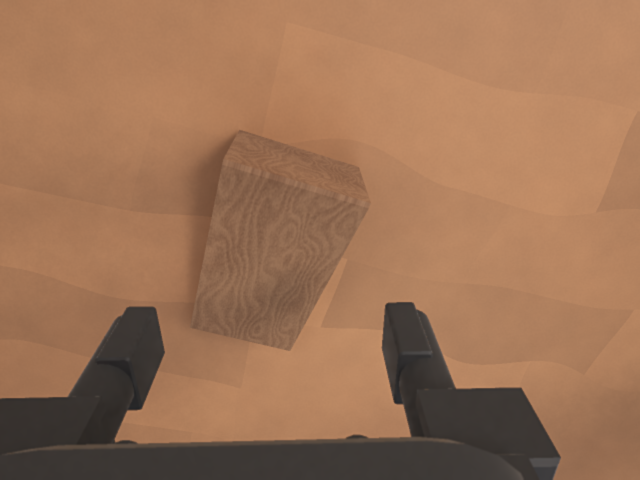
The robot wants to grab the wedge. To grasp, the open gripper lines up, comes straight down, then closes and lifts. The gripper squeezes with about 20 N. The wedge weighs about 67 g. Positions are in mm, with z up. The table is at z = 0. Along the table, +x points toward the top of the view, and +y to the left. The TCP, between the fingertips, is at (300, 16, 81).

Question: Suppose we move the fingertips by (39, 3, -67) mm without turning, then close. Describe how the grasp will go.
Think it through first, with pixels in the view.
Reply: Open fingertips: (187, 128) and (353, 127)
Their height above the table: 14 mm
Way in: clear.
The fingers overlap it by 25 mm from their tips.
They meet a corner or a slope.
That's too steep for friction to hold.
Answer: It slips out as the fingers close.

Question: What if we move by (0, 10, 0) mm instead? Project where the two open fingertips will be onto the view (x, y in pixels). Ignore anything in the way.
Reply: (126, 331) and (348, 327)

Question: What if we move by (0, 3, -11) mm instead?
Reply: (161, 306) and (366, 303)

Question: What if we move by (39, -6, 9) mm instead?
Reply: (147, 211) and (427, 207)

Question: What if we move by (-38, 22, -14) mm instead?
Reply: (125, 394) and (305, 390)
